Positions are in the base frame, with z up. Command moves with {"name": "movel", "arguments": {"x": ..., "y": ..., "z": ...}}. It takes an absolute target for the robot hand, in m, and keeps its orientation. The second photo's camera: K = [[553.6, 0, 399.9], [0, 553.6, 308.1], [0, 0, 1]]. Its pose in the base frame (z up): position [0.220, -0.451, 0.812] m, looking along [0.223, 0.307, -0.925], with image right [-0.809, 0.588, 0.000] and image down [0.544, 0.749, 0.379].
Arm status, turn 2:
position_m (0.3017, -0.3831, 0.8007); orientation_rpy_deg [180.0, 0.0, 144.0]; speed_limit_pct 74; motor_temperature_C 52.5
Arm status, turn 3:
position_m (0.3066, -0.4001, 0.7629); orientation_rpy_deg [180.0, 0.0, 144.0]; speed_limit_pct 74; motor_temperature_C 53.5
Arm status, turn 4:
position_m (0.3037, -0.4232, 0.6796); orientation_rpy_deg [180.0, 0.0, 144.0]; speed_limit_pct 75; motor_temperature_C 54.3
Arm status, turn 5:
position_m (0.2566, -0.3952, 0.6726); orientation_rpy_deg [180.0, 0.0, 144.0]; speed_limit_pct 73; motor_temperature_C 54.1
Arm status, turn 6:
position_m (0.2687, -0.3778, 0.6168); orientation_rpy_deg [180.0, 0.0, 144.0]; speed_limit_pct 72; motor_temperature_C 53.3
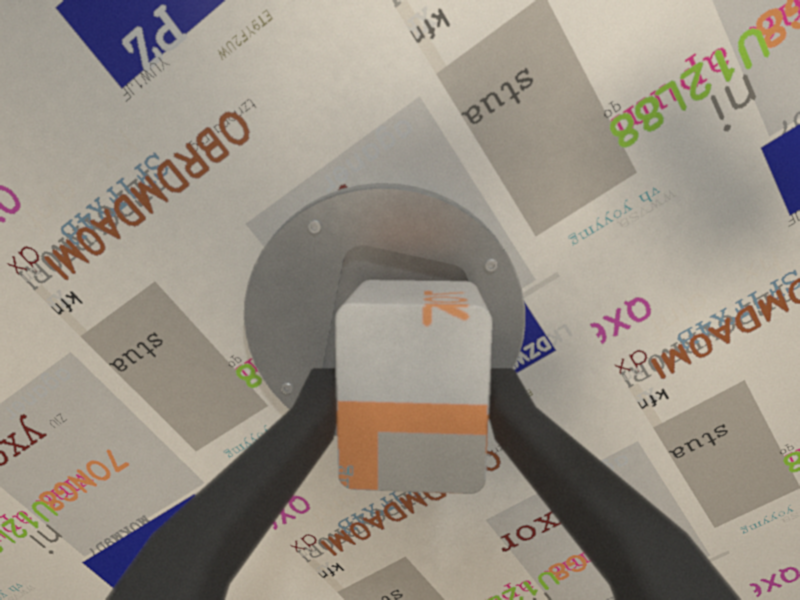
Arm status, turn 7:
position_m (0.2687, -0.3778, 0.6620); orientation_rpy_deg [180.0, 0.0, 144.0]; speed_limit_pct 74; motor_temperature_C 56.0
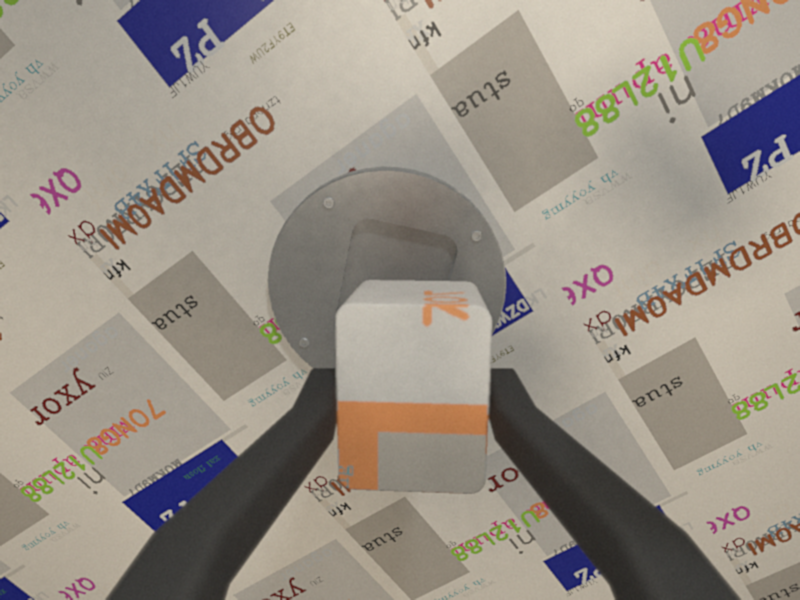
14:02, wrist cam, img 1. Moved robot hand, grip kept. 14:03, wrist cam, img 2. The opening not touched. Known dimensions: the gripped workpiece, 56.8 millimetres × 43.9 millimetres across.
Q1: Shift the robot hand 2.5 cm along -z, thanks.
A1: {"name": "movel", "arguments": {"x": 0.2687, "y": -0.3778, "z": 0.6370}}
